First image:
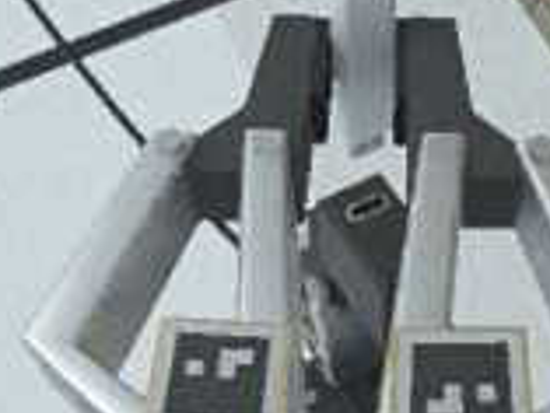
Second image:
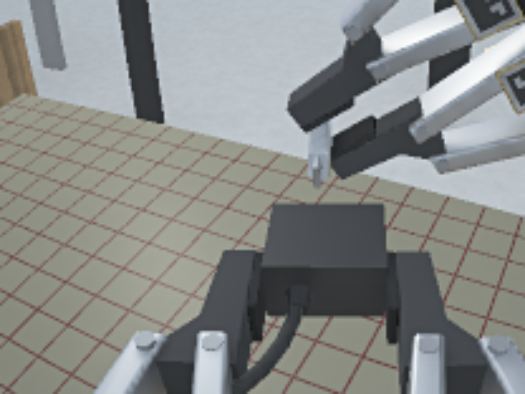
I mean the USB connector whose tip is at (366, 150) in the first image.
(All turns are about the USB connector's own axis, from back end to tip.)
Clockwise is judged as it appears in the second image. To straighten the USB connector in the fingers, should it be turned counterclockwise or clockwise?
counterclockwise

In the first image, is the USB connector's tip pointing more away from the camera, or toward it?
away

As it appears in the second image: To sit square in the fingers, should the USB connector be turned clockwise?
no

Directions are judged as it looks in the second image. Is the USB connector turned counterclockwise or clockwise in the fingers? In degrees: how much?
31° clockwise
